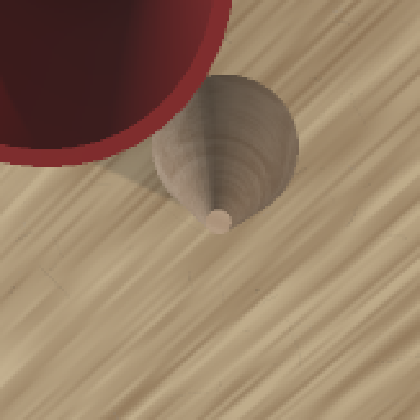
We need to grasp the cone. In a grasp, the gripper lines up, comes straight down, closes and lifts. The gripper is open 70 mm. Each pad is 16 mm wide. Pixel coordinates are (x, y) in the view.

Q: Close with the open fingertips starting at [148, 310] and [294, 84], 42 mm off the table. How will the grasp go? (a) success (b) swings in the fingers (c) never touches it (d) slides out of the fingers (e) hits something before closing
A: a
